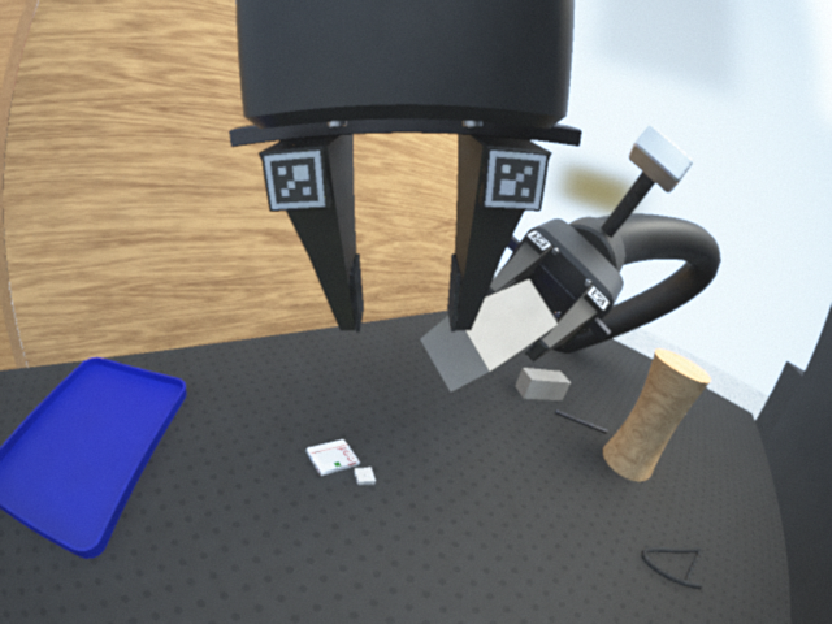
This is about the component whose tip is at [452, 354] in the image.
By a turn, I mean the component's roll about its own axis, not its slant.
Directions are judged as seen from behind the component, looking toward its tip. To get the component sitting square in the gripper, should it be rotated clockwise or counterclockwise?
Clockwise
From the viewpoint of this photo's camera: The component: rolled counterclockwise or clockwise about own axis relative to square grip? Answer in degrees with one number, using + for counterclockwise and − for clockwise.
-11
